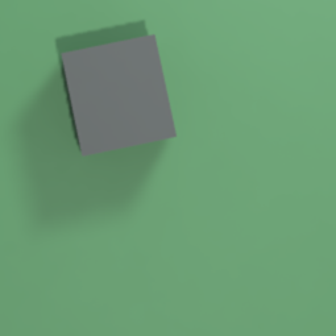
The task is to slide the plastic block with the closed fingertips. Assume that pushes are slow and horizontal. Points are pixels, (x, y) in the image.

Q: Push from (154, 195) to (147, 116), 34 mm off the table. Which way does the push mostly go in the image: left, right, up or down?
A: up

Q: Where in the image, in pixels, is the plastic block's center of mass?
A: (117, 96)

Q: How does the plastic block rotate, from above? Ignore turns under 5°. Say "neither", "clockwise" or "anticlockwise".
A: anticlockwise
